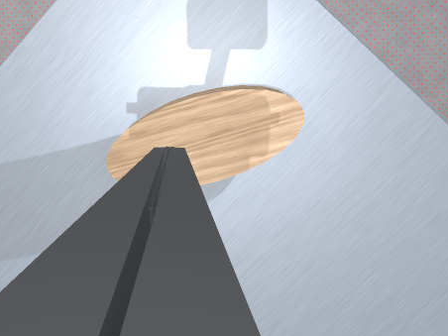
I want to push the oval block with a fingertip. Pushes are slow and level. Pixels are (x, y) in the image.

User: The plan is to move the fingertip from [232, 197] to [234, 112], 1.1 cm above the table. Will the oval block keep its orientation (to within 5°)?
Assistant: No.
